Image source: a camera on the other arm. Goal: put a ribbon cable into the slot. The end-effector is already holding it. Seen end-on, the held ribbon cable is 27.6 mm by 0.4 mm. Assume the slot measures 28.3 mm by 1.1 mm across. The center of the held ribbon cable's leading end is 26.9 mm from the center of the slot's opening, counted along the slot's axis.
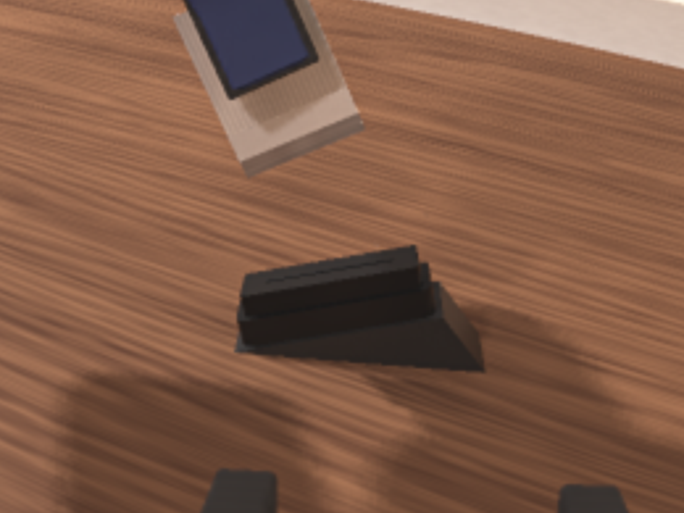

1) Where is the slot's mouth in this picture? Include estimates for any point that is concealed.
(328, 270)

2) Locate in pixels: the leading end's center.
(306, 154)

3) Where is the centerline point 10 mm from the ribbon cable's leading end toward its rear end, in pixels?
(287, 111)

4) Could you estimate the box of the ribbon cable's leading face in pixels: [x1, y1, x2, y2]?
[250, 130, 362, 177]

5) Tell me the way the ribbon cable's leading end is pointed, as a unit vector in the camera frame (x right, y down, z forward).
[0.39, 0.86, 0.33]

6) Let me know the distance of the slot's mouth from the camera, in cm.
26.4 cm

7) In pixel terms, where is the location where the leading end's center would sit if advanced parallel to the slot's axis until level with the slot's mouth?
(330, 267)

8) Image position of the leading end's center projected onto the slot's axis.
(303, 156)

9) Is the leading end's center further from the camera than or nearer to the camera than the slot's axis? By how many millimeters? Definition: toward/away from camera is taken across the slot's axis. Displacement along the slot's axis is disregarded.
1 mm further

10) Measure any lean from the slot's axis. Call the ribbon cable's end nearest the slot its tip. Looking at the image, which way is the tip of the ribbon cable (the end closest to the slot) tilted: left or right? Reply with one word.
right

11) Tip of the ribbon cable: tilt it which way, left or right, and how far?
11.8° to the left

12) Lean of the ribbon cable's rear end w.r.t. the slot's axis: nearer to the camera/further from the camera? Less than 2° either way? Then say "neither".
further

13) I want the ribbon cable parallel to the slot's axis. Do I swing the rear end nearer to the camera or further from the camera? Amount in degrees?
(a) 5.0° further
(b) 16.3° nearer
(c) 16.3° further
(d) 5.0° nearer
d

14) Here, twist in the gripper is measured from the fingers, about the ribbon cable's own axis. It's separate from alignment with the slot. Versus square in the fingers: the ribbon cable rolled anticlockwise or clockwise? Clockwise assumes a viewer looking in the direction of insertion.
clockwise
